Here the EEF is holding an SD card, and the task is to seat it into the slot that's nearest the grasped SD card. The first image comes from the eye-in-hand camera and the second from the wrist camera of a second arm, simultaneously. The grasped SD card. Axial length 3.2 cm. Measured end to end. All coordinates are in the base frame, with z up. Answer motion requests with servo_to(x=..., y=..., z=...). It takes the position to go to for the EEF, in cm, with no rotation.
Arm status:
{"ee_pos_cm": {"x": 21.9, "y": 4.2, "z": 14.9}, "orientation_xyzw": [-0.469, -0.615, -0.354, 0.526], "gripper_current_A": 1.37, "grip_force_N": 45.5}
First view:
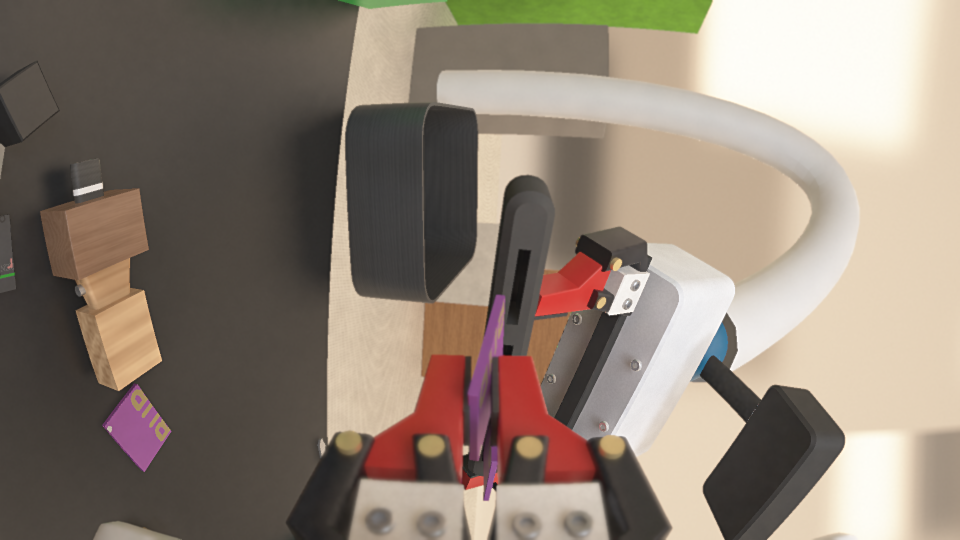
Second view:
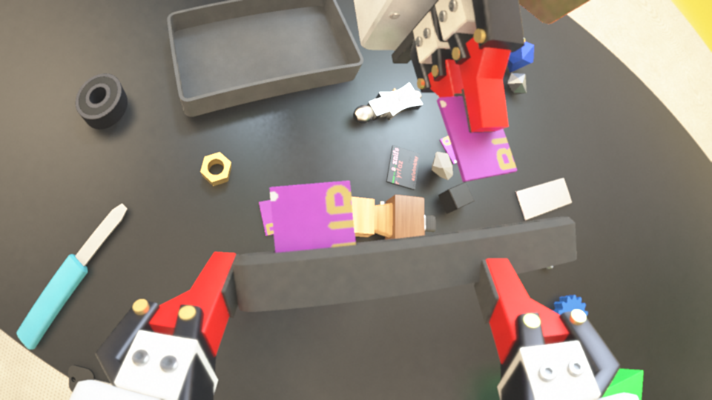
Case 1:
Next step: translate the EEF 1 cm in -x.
servo_to(x=20.9, y=4.2, z=14.9)
